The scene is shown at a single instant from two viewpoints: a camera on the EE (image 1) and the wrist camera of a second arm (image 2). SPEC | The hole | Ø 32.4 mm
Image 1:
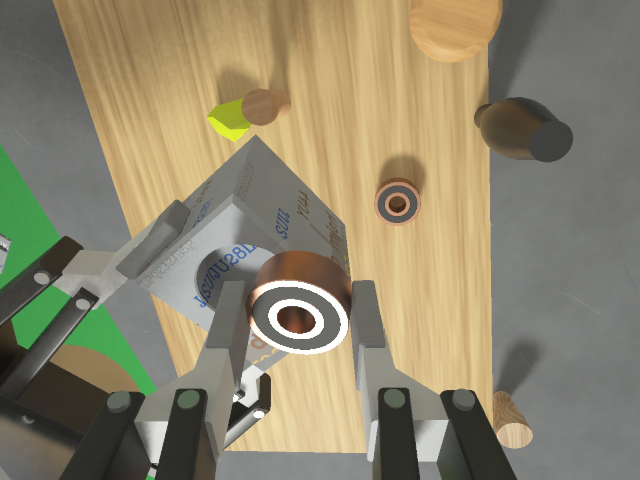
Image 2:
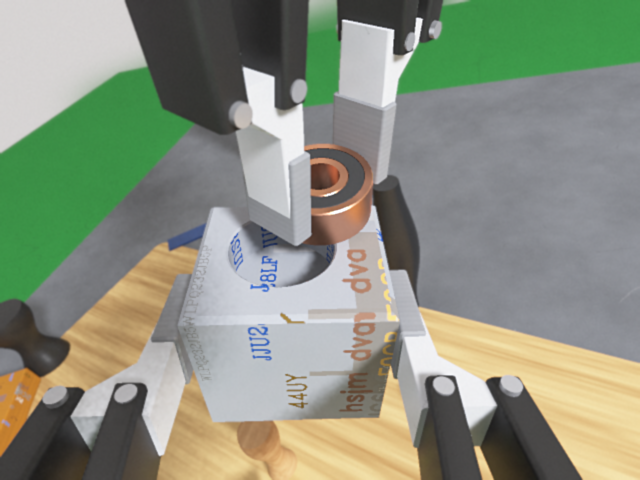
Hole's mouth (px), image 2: (281, 246)
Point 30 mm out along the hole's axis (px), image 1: (228, 355)
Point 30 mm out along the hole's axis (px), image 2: (274, 158)
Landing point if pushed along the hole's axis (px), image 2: (322, 214)
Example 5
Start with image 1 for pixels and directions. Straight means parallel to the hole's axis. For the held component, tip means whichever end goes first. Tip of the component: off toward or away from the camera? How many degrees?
Toward, 4°
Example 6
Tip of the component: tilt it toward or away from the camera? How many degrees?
Away, 4°
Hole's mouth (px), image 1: (244, 285)
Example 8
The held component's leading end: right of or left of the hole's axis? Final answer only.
Right
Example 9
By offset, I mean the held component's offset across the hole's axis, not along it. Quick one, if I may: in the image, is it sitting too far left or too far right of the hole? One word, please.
right
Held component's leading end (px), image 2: (322, 207)
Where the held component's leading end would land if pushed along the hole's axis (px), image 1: (304, 284)
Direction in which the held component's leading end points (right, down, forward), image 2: [0.06, 0.64, 0.77]
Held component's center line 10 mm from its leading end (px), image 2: (320, 185)
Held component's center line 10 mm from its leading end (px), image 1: (298, 311)
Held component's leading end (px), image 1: (304, 289)
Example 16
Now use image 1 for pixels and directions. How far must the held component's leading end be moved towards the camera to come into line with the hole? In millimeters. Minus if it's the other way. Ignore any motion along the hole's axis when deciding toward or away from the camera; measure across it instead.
-3.8
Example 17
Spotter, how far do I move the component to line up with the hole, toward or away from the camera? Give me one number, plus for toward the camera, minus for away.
-3.8 mm
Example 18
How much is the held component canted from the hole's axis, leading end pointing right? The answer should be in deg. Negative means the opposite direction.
9
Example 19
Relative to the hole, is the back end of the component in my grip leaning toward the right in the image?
No
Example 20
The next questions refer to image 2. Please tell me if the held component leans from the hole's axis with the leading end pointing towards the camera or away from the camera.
Away
